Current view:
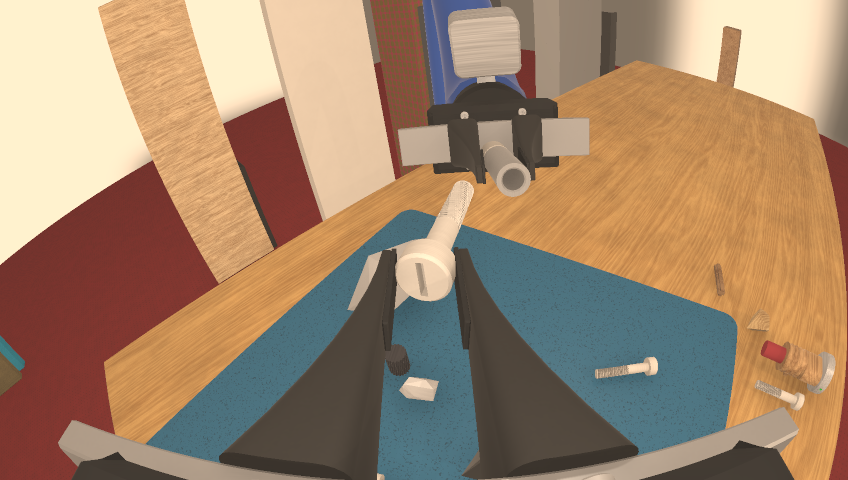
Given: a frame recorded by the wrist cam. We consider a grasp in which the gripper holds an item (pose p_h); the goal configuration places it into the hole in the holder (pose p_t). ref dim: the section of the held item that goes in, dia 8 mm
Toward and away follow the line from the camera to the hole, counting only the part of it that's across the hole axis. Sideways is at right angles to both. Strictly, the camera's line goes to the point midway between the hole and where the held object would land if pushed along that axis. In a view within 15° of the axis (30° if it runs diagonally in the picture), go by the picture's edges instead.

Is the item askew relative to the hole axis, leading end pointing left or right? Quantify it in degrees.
Right, 18°
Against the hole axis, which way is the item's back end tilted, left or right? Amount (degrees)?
Left, 18°
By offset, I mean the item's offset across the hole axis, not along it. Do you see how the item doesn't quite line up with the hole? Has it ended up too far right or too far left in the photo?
It's ended up too far left.
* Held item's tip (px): [463, 189]
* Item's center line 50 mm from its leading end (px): [425, 271]
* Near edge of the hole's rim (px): [508, 170]
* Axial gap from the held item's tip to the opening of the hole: 11.6 mm
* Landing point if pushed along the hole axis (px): [460, 180]
